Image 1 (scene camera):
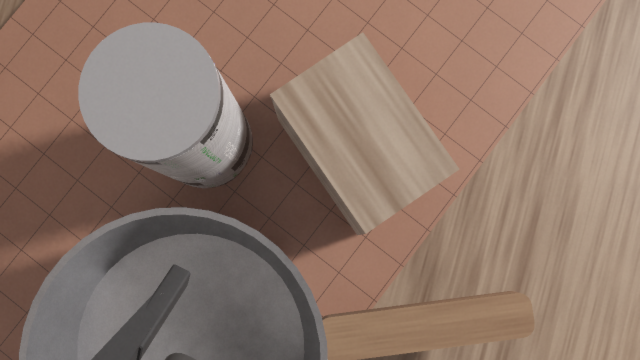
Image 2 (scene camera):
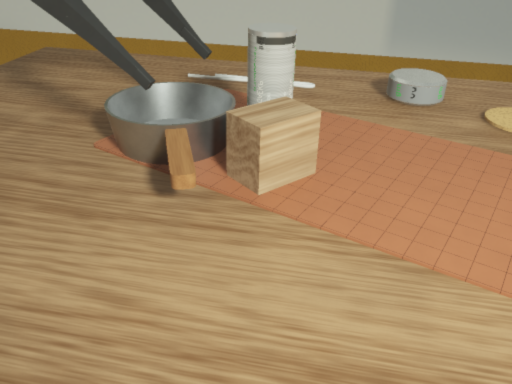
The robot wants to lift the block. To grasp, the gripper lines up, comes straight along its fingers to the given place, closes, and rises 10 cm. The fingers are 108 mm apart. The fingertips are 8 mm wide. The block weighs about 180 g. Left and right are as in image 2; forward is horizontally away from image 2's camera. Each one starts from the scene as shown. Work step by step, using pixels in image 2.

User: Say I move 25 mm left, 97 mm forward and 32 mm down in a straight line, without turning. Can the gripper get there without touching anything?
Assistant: Path of the gripper's tip: (182, 69) to (173, 72)
Height above the table: 105 mm to 74 mm
Nothing is in the way.
Answer: Yes.

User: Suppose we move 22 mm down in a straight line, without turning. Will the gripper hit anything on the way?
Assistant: Path of the gripper's tip: (182, 69) to (183, 90)
Height above the table: 105 mm to 84 mm
Nothing is in the way.
Answer: No
